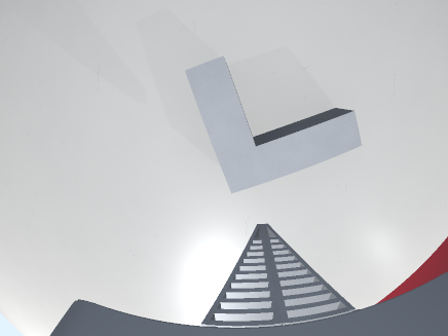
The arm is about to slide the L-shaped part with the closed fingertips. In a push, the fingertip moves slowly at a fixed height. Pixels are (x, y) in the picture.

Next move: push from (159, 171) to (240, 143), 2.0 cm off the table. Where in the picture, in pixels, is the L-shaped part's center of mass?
(265, 132)

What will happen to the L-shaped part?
It slides along with almost no turn.
